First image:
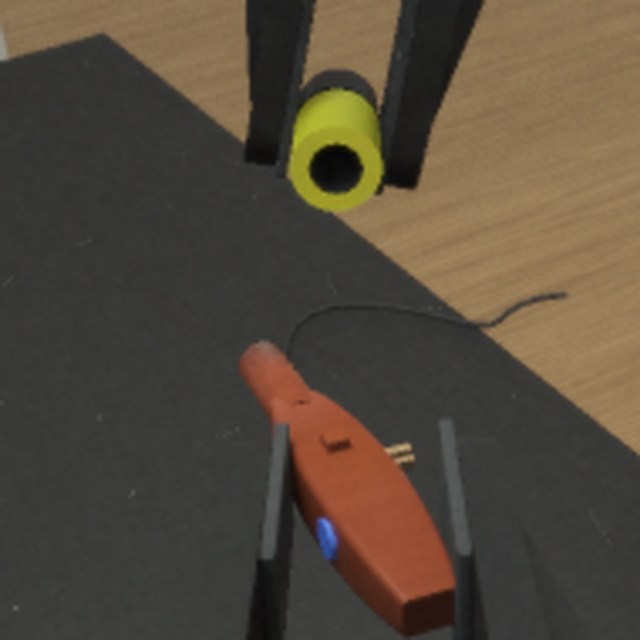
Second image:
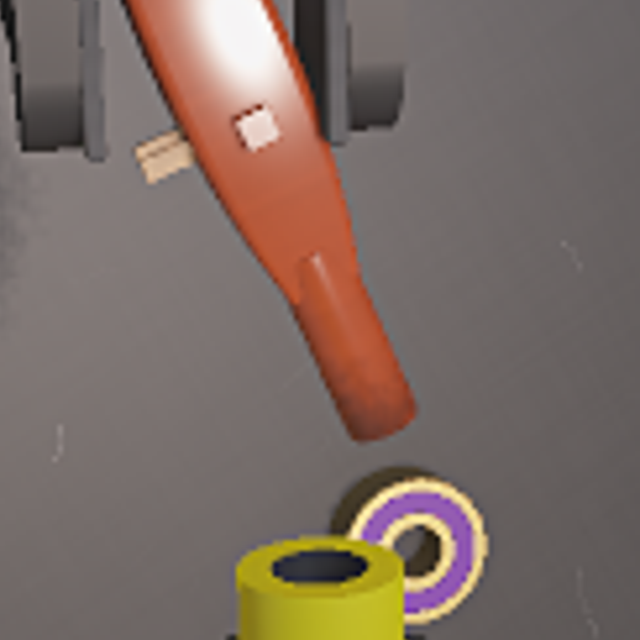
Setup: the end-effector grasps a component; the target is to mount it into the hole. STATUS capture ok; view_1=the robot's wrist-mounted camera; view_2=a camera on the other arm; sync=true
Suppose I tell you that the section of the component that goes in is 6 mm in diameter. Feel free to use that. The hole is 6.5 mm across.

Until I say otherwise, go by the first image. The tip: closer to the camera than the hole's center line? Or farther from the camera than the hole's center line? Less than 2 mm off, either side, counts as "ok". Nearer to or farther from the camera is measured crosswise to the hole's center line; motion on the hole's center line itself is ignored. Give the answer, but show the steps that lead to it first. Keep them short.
The first image: tip at (260, 362), hole at (336, 169)
The second image: tip at (384, 423), hole at (319, 566)
Let g be the gap along the axis, d the offset away from the first image's camera, and s the offset to the right in the first image
s ≈ -7.1 mm
In the first image it looks 24.8 mm out along the axis: 0.37 g + 0.93 d + 0.06 s = 24.8
In the second image it looks 11.1 mm out along the axis: 0.93 g + 0.37 d - 0.02 s = 11.1
Solving: g = 1.2 mm, d = 26.7 mm
So: Farther

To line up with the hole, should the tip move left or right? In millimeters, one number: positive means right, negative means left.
+7.1

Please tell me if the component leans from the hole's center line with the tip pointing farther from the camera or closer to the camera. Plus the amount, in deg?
Farther, 4°

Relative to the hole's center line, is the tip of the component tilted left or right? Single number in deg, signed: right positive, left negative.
-21
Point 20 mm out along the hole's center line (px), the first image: (333, 240)
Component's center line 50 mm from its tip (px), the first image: (427, 605)
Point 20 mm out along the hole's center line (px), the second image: (308, 269)
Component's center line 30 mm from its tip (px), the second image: (230, 80)
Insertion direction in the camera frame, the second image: [0.04, 0.97, 0.24]
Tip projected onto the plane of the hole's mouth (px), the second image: (384, 437)
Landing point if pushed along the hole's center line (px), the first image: (261, 357)

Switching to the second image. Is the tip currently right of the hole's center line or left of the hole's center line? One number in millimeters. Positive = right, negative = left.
+4.9

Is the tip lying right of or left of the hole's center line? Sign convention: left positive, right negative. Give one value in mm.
-4.9
